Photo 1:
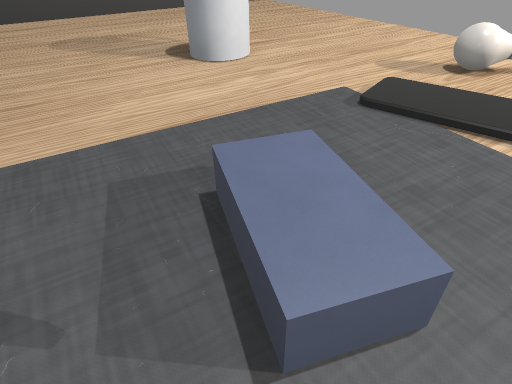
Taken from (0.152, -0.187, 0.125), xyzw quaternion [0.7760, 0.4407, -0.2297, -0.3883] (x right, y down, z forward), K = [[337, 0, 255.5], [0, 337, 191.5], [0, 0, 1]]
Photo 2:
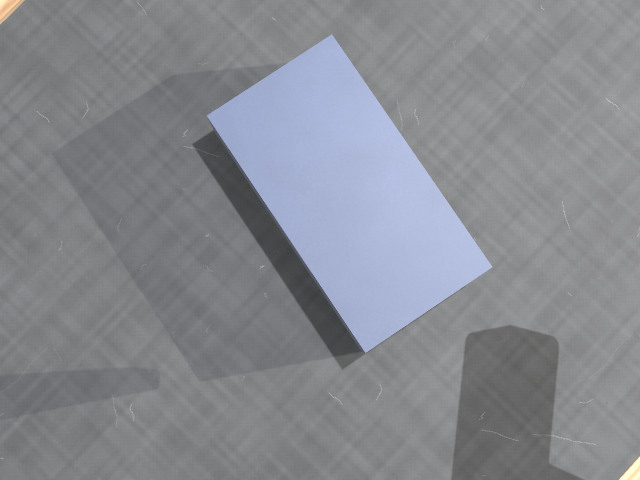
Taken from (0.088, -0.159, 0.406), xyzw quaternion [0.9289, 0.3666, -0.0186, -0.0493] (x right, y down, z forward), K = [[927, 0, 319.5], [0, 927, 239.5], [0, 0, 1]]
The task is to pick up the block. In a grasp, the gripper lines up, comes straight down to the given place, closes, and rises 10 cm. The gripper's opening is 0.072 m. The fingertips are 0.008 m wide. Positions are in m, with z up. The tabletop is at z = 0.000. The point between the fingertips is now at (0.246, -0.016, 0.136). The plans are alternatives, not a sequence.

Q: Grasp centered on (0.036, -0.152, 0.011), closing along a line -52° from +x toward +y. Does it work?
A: No.

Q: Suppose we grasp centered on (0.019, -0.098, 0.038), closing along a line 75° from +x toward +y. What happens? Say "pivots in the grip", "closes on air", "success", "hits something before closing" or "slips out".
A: closes on air

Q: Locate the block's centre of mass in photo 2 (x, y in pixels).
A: (347, 196)

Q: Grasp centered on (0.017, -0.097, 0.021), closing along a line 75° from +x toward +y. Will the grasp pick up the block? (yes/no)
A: yes

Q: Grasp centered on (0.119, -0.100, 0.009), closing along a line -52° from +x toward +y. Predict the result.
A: It slips out as the fingers close.

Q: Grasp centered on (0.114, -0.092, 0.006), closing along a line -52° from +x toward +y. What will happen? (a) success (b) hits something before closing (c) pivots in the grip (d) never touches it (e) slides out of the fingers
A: e

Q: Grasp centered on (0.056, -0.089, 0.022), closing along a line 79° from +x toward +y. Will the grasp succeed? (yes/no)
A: no

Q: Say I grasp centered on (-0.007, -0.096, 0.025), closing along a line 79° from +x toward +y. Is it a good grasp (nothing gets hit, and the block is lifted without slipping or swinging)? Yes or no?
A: No

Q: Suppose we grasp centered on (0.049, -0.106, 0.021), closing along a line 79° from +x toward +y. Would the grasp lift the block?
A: Yes.

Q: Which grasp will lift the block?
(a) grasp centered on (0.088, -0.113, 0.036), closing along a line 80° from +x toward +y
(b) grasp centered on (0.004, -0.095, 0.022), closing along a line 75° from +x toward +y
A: (b)

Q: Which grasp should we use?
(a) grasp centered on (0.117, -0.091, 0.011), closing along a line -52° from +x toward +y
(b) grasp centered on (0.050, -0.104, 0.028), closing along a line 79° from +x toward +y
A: (b)
